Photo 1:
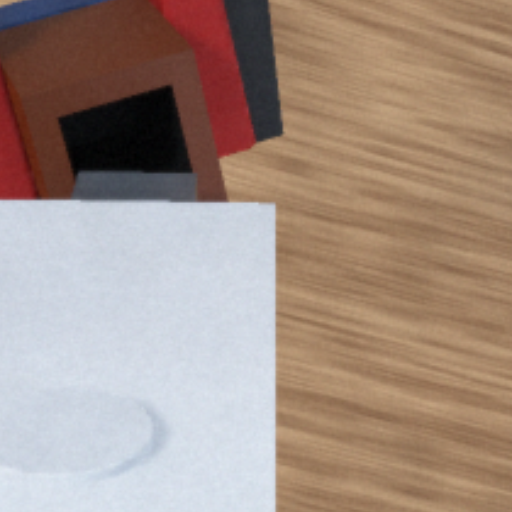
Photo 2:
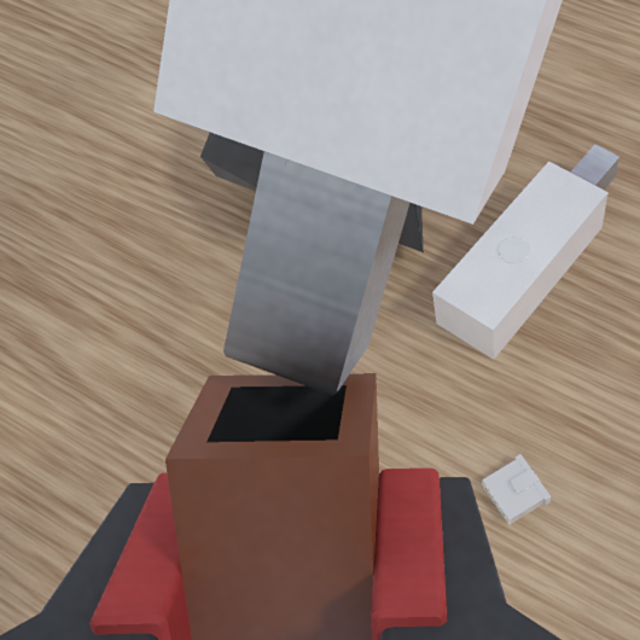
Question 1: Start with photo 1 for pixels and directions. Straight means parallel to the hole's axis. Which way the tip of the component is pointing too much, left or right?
It points too much to the right.
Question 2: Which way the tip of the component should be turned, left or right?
It should be turned to the left.
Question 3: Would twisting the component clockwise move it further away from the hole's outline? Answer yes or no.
Yes
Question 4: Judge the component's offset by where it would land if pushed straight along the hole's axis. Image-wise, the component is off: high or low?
Low
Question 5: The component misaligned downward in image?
Yes
